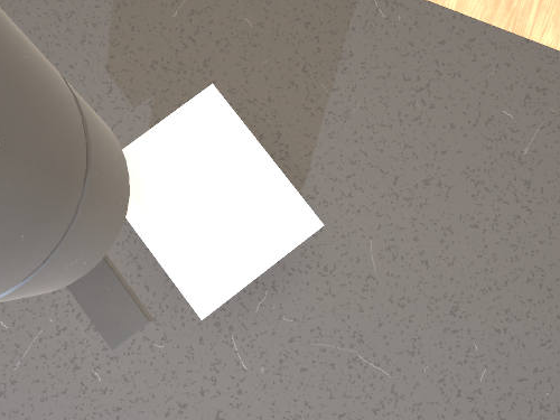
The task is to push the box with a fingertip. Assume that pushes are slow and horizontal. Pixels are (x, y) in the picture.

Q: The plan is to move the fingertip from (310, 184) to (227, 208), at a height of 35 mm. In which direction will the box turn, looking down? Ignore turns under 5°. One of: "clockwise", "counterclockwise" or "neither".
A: neither
